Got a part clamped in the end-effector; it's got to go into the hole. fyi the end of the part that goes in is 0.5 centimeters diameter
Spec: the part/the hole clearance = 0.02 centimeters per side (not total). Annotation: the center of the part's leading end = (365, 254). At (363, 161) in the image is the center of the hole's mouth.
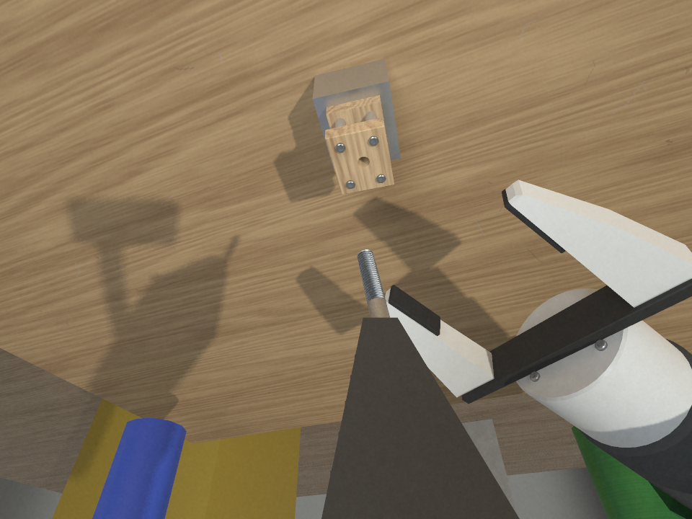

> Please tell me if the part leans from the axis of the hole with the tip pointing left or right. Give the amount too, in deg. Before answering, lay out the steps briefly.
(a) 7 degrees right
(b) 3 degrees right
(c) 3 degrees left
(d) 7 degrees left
Tip at (365, 254)
20 mm back along its center line: (378, 310)
If it were straight, that would be at (368, 311)
The difference has a component of 10.1 px right
At about 3.89 px/mm, that's 10.1 / 3.89 = 2.6 mm
Its rear end leans asin(2.6 / 20) = 7° that way, so its tip points left
Final answer: d
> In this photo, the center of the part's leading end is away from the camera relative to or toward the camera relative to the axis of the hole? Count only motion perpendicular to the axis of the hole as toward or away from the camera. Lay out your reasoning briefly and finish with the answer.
Tip at (365, 254), hole at (363, 161)
Gap along the axis ≈ 72.0 mm
Pushed straight in, it lands at (357, 128)
Its miss has a component of 33.8 px toward the camera
Scale that way ≈ 2.06 px/mm
Offset = 33.8 / 2.06 = 16.4 mm
Final answer: Toward
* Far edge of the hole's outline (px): (363, 166)
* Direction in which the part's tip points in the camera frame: [-0.14, -0.73, 0.67]
